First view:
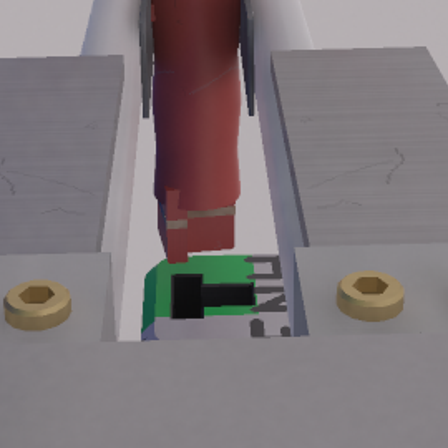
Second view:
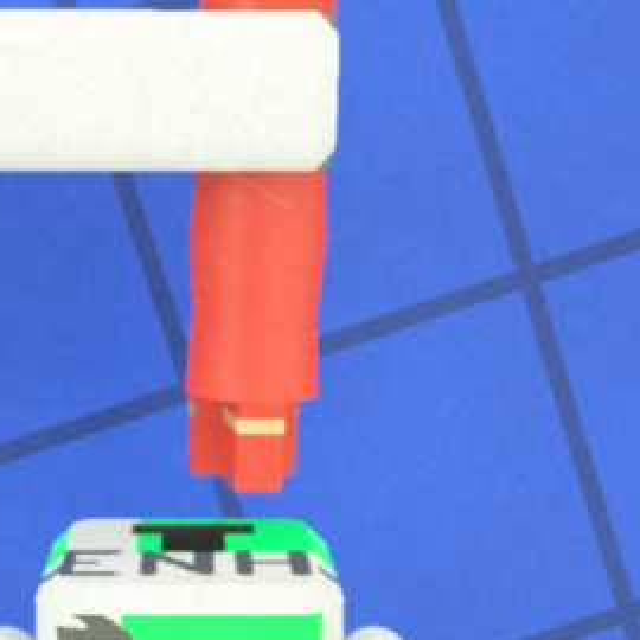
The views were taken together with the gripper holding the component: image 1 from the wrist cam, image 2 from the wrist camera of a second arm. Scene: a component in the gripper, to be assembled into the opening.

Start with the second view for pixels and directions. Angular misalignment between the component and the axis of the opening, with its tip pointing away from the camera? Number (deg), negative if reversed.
1
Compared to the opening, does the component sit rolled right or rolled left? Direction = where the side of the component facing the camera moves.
right
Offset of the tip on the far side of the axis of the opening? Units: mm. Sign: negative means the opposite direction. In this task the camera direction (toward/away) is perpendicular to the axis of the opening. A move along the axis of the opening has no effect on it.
2.2
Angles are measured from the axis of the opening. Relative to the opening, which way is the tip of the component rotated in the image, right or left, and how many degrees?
Left, 2 degrees
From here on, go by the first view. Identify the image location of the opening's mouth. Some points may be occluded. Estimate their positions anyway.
[212, 294]
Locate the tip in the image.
[197, 245]
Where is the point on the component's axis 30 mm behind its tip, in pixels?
[196, 58]
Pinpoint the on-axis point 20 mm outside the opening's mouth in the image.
[209, 173]
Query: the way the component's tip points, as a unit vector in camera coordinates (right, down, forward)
[0.00, 0.95, 0.31]
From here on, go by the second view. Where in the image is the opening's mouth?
[193, 537]
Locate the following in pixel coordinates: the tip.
[247, 480]
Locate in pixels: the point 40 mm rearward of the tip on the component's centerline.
[265, 54]
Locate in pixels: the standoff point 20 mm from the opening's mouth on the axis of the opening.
[193, 335]
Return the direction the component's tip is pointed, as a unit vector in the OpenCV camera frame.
[-0.03, 0.94, 0.35]
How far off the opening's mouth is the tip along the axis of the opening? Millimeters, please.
5.4 mm
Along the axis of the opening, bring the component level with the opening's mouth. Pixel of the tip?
[246, 532]
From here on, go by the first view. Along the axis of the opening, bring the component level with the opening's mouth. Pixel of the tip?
[198, 276]
